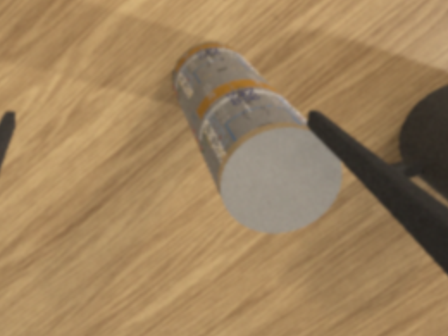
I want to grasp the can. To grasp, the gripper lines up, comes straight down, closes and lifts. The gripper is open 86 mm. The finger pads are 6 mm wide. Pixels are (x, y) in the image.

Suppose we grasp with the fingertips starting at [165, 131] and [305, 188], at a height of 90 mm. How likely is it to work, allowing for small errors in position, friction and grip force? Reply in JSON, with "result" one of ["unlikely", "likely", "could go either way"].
{"result": "could go either way"}
